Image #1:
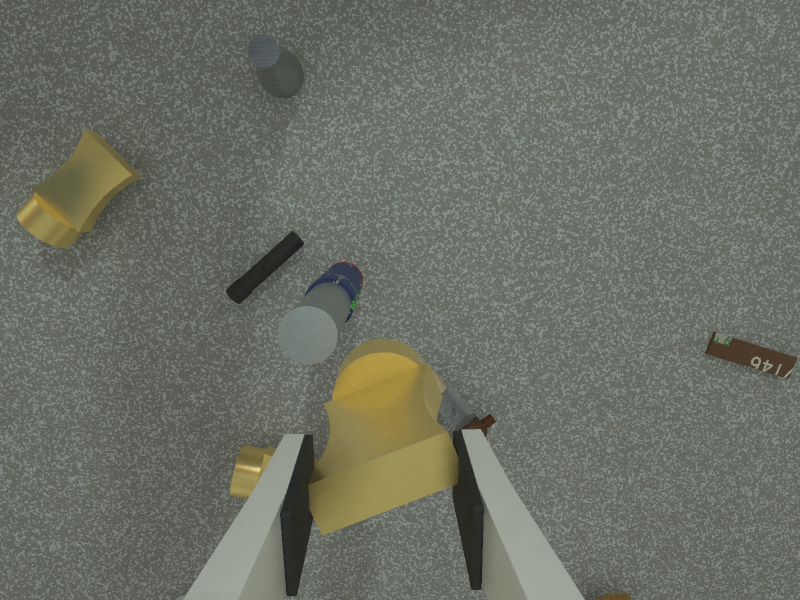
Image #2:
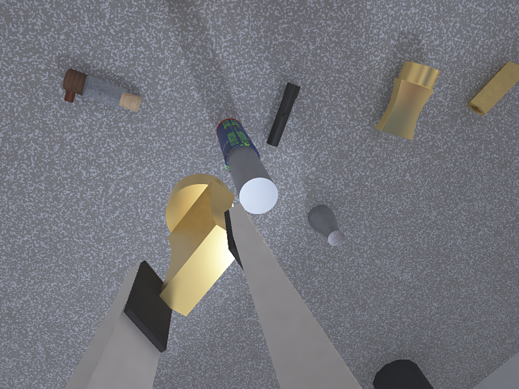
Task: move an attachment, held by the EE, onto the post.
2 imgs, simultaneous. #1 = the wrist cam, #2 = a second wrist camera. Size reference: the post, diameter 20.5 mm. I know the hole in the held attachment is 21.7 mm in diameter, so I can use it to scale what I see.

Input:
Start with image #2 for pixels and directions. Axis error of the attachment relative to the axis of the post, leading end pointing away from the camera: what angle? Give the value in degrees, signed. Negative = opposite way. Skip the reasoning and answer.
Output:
2
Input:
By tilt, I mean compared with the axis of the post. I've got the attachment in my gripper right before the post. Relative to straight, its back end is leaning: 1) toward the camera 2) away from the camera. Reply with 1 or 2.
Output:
1
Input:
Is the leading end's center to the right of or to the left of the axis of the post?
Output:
Left
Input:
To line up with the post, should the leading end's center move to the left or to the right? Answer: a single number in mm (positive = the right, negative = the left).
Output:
29
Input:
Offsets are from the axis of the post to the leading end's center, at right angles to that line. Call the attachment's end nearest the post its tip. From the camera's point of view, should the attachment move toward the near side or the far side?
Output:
Toward the far side.
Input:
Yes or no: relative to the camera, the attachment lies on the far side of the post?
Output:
No
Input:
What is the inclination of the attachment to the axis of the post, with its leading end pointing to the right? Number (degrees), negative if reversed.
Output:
1
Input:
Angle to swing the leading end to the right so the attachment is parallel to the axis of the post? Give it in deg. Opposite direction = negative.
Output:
-1
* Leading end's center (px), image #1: (383, 383)
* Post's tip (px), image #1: (307, 335)
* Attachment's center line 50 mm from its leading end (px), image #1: (383, 457)
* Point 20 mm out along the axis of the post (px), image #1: (297, 350)
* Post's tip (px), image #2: (258, 196)
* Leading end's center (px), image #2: (200, 203)
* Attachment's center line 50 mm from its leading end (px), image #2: (200, 255)
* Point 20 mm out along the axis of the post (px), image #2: (266, 212)
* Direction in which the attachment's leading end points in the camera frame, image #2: [-0.15, -0.35, 0.92]
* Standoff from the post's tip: 6 mm
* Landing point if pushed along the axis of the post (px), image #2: (200, 198)
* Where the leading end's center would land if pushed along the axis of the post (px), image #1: (383, 377)
